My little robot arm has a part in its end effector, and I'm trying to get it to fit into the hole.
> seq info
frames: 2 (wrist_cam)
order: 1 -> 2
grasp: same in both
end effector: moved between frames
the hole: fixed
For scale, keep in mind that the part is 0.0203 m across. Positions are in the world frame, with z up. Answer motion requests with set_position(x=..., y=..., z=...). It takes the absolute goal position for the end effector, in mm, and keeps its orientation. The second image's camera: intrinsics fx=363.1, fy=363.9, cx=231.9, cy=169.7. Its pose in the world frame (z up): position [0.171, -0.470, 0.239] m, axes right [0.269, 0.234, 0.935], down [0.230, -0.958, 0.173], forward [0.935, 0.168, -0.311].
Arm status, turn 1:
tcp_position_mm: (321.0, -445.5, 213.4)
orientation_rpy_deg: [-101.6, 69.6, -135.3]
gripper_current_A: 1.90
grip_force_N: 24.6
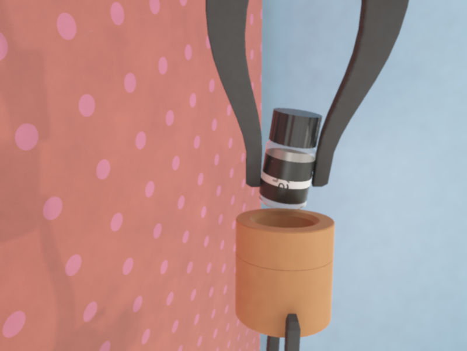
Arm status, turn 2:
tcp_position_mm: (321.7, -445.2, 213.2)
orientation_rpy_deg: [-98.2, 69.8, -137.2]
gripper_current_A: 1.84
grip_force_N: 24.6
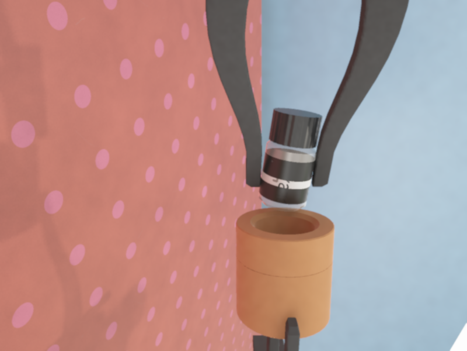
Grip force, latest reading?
24.6 N

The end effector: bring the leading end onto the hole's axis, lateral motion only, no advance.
set_position(x=308.6, y=-450.7, z=217.6)
